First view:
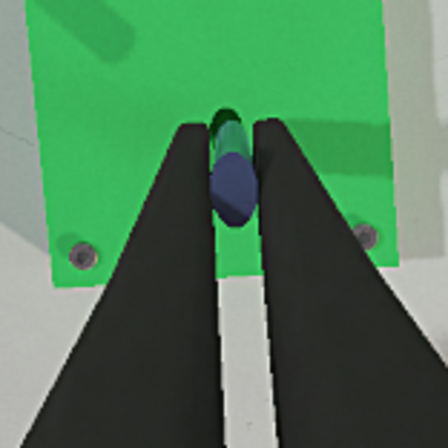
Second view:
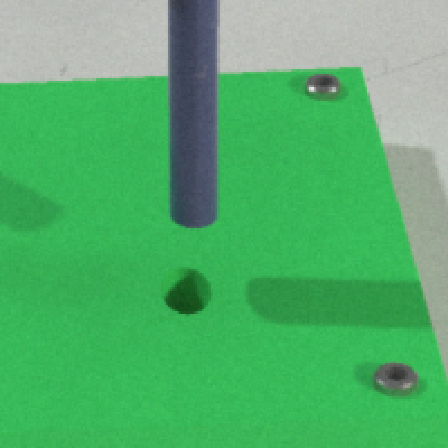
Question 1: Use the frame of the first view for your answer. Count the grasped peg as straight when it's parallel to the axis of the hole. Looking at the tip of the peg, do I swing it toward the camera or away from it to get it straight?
Toward
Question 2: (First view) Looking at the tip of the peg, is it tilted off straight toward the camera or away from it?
Away
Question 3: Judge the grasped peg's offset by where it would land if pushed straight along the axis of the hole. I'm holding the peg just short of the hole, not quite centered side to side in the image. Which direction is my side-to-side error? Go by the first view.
Rightward.
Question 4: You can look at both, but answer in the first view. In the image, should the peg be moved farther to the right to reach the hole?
No
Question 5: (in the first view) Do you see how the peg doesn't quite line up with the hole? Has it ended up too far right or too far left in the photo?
It's ended up too far right.
